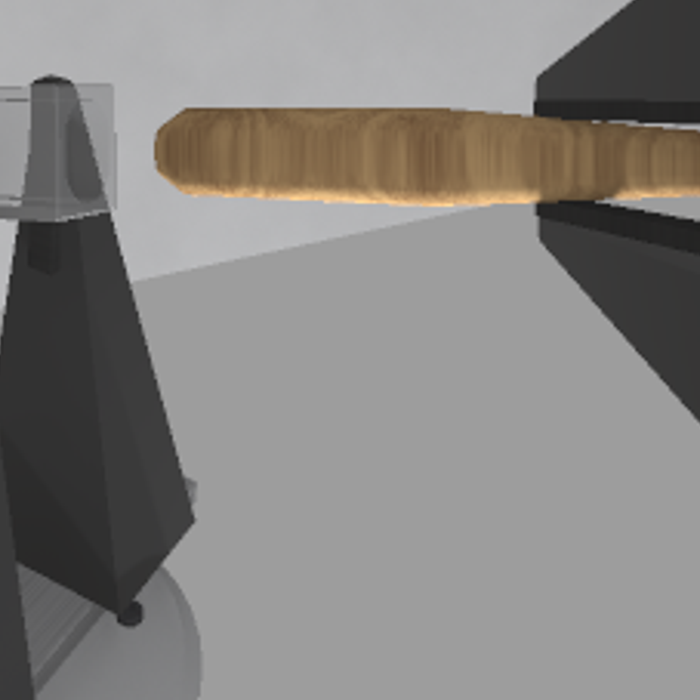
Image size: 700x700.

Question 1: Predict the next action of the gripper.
Swing the held handle's back end 3° farther from the camera, pivoting on its leading end. Move the held handle 6.0 mm closer to the camera. Then slide it straight in.
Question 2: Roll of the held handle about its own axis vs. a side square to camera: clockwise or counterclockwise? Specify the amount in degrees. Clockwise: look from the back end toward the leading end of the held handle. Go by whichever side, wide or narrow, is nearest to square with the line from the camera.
4° counterclockwise
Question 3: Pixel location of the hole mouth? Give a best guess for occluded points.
(88, 150)
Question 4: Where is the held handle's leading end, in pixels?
(164, 150)
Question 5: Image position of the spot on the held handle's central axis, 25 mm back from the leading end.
(330, 154)
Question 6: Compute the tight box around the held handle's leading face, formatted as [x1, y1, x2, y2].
[154, 124, 174, 176]
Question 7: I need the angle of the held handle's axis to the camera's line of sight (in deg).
58
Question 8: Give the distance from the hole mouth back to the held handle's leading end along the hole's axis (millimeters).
8.6
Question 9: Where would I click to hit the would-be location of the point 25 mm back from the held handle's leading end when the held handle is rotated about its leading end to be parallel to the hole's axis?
(333, 152)
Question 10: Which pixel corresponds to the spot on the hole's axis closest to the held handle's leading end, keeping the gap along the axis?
(142, 151)
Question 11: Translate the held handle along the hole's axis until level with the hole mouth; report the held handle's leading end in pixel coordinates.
(112, 149)
